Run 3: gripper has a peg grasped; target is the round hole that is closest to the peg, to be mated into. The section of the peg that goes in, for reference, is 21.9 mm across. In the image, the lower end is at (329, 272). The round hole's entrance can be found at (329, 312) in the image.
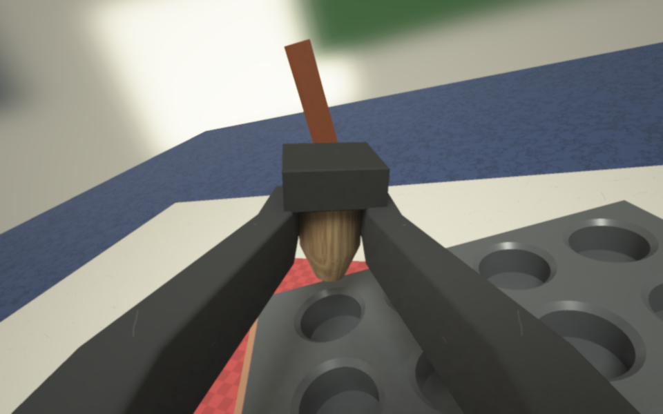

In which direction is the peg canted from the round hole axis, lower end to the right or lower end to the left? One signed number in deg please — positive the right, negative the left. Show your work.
Lower end at (329, 272)
30 mm back along its center line: (330, 198)
If it were straight, that would be at (306, 202)
The difference has a component of 23.9 px to the right
At about 2.95 px/mm, that's 23.9 / 2.95 = 8.1 mm
Its top leans asin(8.1 / 30) = 16° that way, so its lower end points to the left
So: -16
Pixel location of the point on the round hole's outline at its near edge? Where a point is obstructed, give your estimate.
(336, 335)
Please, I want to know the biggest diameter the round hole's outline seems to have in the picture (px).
64
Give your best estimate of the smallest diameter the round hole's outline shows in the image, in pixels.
43
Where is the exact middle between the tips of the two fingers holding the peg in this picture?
(330, 209)
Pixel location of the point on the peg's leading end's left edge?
(314, 274)
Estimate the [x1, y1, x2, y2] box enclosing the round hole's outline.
[298, 290, 360, 338]
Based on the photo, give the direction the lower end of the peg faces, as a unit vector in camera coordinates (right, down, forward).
[-0.01, 0.92, 0.40]
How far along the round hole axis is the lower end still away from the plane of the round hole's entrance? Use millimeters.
16.5 mm
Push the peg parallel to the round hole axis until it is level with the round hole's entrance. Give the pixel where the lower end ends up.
(341, 305)
